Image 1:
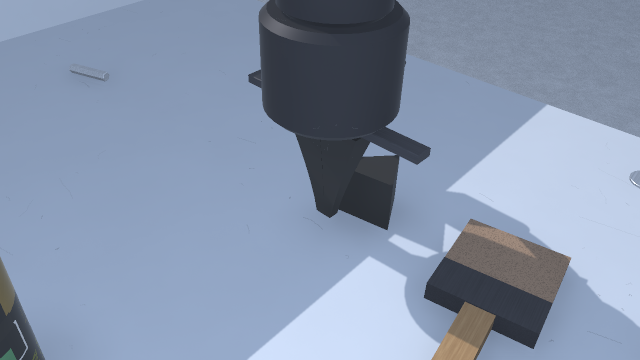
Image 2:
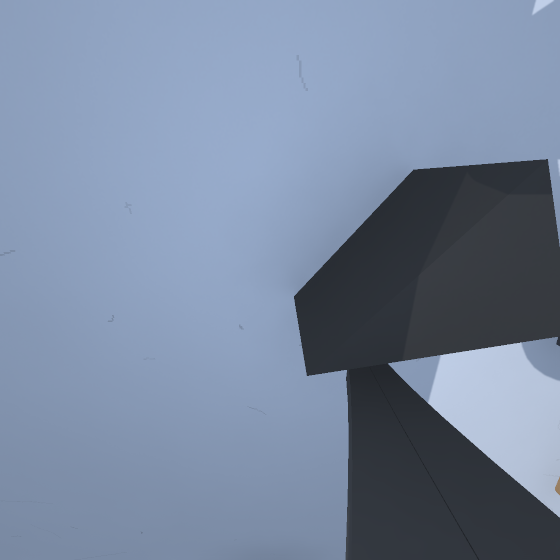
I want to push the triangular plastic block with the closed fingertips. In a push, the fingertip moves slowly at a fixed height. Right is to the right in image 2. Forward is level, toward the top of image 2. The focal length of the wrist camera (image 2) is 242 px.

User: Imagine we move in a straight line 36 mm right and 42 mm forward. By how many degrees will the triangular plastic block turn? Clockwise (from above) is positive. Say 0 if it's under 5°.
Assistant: -29
